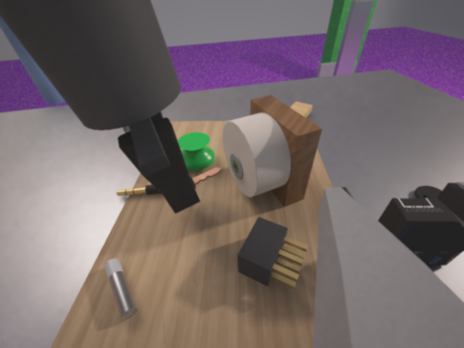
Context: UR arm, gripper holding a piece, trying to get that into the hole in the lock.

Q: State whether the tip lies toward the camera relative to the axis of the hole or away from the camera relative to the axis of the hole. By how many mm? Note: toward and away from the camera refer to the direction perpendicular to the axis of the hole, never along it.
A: Unclear from this view: probably between 8 mm toward and 4 mm away. A closer look or another angle would help.
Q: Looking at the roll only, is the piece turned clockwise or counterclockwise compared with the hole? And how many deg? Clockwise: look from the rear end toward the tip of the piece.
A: Can't tell exactly from this view: probably between 7 degrees clockwise and 52 degrees counterclockwise. I'd look again from closer, or from another side.
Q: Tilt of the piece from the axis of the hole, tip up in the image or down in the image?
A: Up
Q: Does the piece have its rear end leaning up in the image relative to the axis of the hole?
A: No
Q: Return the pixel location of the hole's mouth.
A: [235, 166]
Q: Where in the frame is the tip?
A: [220, 169]
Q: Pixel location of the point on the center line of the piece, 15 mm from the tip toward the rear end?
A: [205, 176]
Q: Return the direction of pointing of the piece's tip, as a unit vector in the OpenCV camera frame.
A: [0.89, -0.42, 0.18]
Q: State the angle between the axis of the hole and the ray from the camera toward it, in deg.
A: 72
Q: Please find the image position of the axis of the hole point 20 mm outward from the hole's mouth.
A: [215, 173]
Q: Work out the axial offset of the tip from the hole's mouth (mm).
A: 16
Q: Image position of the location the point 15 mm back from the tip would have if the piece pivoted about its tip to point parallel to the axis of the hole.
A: [204, 174]
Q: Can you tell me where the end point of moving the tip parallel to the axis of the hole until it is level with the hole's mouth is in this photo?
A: [236, 164]
